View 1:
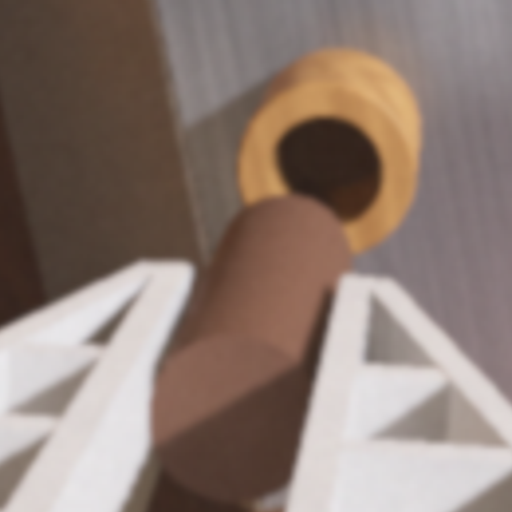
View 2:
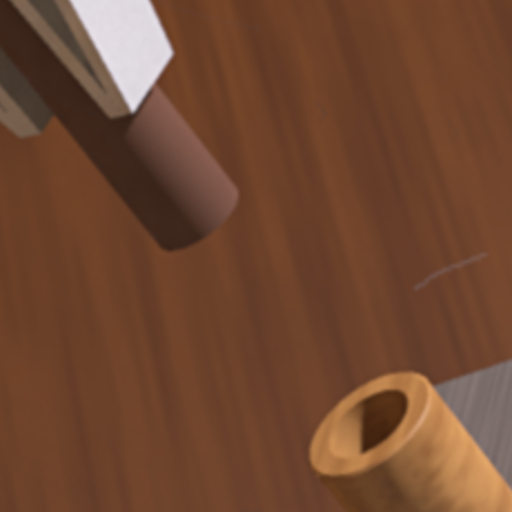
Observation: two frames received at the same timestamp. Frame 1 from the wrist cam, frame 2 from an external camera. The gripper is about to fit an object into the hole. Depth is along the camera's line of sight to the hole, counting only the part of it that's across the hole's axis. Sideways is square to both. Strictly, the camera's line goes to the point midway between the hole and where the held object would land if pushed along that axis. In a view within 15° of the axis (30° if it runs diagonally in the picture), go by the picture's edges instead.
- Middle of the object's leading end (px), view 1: [285, 261]
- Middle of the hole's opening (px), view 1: [326, 172]
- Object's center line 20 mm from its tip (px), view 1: [266, 319]
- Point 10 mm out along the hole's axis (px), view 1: [320, 191]
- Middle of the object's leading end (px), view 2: [197, 217]
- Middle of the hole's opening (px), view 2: [368, 423]
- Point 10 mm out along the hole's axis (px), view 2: [329, 373]
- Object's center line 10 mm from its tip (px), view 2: [155, 162]
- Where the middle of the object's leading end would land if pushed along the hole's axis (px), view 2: [361, 424]
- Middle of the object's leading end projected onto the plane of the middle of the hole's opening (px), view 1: [313, 172]
